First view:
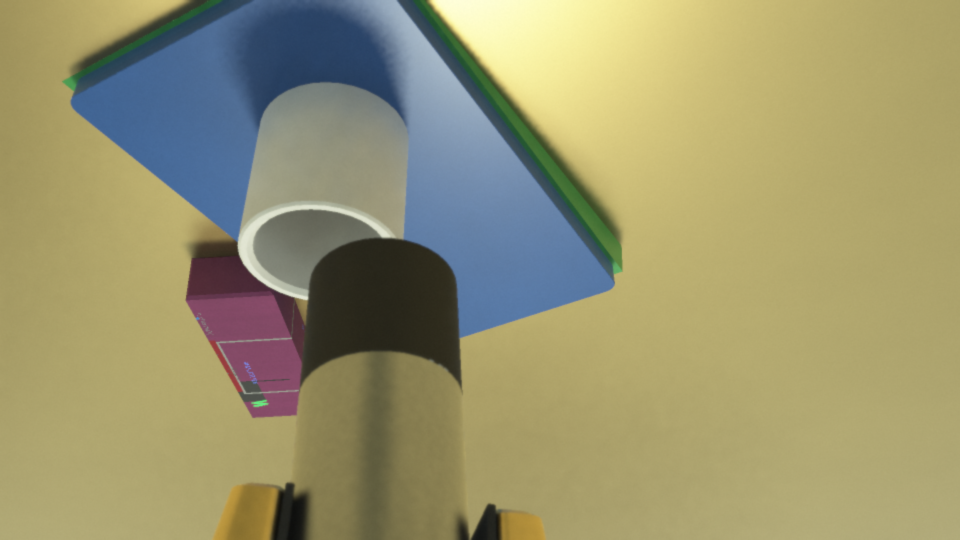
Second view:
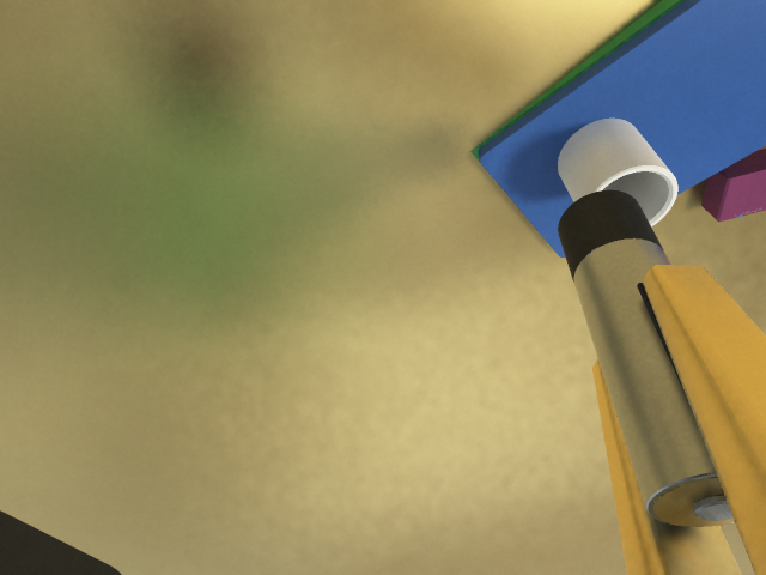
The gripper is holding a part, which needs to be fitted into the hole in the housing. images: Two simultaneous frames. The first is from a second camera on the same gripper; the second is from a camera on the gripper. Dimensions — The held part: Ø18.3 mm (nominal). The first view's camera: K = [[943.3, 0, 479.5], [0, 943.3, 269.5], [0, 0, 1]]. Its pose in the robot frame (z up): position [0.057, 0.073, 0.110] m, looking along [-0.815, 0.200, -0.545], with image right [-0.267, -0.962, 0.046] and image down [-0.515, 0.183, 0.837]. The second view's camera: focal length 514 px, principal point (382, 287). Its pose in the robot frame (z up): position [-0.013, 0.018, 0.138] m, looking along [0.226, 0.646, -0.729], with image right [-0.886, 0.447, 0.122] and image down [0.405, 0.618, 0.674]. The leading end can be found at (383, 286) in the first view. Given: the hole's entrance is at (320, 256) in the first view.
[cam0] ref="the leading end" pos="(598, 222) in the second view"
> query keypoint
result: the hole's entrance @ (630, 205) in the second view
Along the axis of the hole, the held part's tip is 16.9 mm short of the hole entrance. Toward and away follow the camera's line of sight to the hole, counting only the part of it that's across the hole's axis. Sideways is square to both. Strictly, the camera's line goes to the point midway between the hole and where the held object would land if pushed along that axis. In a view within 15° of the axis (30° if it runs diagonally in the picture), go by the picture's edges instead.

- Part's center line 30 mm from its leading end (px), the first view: (379, 503)
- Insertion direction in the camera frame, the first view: [-0.01, -0.80, 0.60]
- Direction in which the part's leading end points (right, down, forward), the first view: [-0.05, -0.73, 0.68]
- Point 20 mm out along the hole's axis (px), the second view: (663, 255)
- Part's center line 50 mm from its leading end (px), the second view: (677, 410)
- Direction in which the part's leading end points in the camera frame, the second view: [0.04, -0.70, 0.72]
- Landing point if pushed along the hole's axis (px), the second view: (575, 180)
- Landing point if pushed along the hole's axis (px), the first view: (390, 185)

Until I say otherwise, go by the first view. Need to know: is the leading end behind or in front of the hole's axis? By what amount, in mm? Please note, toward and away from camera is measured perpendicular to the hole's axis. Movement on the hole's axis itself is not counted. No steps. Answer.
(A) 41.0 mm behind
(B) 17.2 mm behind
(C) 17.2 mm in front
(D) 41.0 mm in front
C

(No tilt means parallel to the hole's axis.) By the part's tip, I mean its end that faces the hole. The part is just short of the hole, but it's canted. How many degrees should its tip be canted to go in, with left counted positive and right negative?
-1.7°

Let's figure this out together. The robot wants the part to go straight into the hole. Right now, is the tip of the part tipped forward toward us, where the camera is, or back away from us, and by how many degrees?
Back away from us, 6.0 degrees.

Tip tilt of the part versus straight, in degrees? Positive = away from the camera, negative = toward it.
+6.0°
